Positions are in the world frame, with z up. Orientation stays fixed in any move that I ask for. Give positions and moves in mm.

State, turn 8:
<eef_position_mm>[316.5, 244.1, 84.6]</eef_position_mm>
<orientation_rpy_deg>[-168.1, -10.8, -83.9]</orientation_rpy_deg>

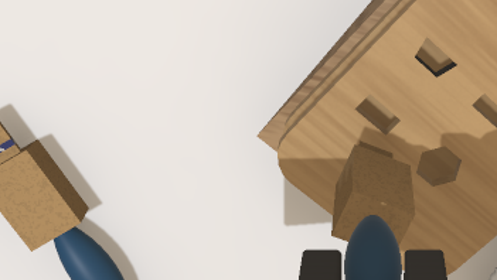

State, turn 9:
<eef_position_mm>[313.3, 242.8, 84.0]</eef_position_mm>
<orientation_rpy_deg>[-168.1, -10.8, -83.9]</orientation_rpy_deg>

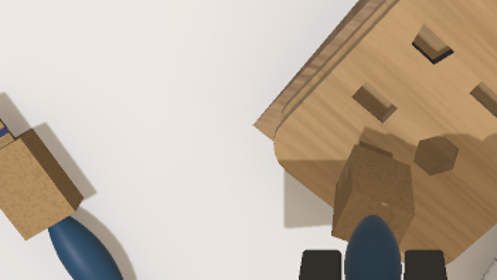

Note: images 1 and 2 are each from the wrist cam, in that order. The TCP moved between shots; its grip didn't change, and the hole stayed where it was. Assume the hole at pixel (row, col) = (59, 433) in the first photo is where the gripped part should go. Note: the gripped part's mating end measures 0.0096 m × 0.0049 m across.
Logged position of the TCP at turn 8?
[316.5, 244.1, 84.6]
